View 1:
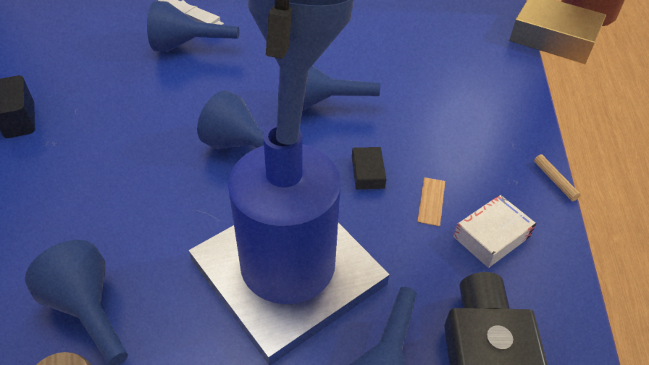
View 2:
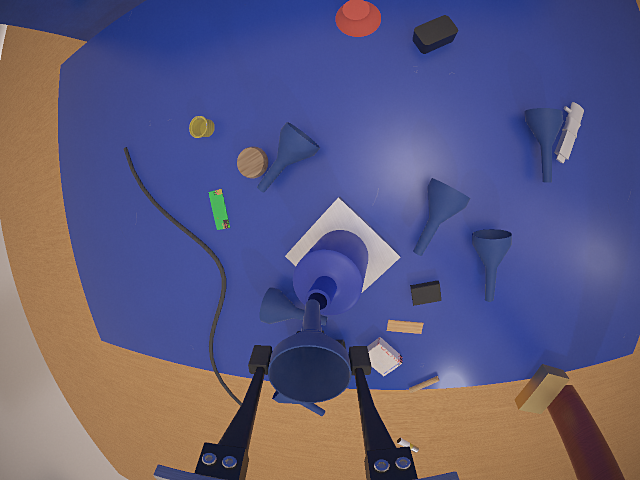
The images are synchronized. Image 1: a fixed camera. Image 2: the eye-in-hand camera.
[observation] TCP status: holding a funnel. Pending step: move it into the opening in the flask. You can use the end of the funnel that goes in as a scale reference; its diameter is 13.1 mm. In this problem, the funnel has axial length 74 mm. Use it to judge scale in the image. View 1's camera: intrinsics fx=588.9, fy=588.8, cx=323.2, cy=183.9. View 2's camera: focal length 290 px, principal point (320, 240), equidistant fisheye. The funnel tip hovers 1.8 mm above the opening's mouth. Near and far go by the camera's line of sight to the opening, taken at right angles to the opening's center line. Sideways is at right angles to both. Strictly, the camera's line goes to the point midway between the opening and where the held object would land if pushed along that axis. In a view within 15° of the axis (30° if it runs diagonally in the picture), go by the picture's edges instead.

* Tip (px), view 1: (286, 138)
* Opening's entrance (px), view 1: (282, 135)
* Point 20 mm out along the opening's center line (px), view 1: (281, 104)
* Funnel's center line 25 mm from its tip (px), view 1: (291, 92)
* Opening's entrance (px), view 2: (317, 301)
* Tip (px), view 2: (312, 305)
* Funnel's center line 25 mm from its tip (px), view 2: (311, 324)
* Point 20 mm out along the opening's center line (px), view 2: (310, 314)
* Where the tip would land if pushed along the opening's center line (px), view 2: (313, 304)
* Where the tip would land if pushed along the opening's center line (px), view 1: (287, 141)

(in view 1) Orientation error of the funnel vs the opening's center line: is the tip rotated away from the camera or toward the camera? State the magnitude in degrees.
12 deg toward

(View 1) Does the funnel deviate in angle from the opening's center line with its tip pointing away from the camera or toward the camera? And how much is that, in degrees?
12 deg toward

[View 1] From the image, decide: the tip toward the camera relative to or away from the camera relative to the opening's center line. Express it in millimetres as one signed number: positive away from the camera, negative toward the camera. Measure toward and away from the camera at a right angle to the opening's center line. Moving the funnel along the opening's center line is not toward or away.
-4.0

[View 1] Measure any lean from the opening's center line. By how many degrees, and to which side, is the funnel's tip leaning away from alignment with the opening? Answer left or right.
7 degrees, left

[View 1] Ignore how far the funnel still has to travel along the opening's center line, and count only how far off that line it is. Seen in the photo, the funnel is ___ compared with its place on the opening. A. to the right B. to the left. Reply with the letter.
A

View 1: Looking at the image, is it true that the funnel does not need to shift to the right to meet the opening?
Yes

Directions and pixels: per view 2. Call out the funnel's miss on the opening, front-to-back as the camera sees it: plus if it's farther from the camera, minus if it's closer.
+4.1 mm
